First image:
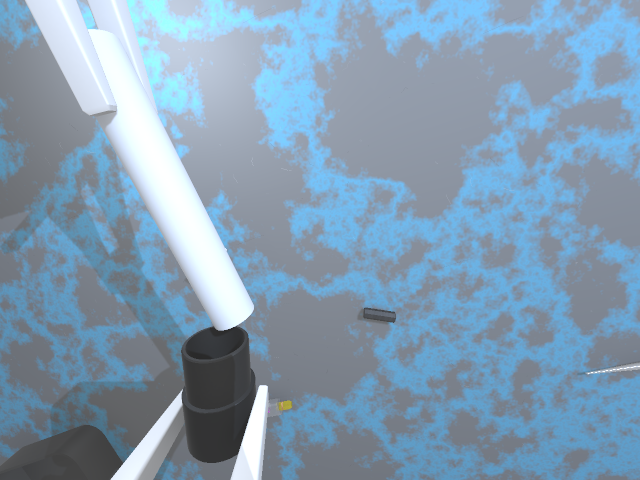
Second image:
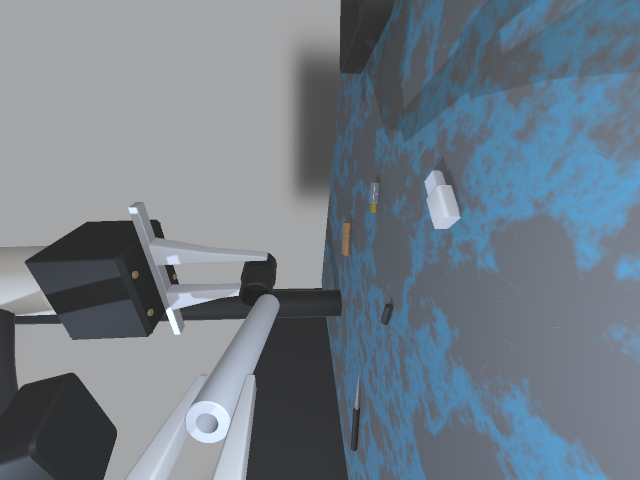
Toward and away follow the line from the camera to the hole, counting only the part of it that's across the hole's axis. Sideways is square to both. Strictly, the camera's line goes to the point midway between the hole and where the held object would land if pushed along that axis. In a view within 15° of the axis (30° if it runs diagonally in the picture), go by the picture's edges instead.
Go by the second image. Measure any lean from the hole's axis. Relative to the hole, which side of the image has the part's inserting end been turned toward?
Right
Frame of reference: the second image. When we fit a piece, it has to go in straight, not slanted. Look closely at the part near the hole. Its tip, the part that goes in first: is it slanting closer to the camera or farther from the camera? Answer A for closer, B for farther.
B
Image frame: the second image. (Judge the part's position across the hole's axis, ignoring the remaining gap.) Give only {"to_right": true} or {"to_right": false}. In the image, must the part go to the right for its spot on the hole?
{"to_right": false}
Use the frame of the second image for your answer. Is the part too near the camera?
No
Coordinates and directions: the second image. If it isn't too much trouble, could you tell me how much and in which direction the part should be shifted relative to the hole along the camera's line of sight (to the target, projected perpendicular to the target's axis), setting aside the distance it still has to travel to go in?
2 mm toward the camera
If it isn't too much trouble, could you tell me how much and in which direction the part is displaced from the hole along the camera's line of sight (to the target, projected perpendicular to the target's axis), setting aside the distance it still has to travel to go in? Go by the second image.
2 mm away from the camera
